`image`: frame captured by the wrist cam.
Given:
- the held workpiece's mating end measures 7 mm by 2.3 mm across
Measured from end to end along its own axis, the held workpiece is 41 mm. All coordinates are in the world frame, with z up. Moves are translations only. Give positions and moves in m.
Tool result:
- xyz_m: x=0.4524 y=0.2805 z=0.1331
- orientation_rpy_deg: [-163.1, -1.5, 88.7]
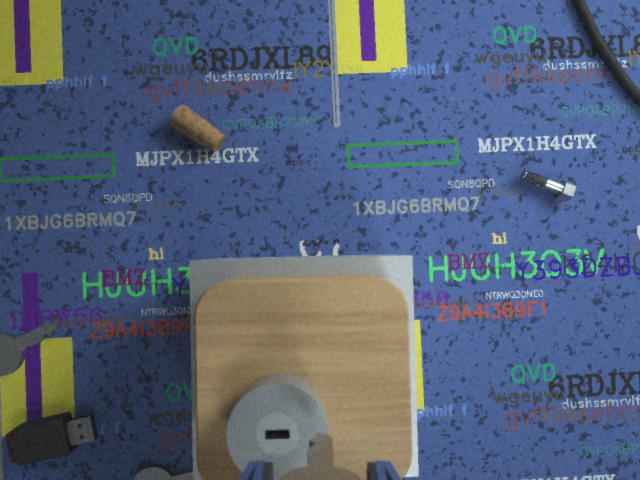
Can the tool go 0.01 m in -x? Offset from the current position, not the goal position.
x=-0.0100 y=0.0000 z=0.0000
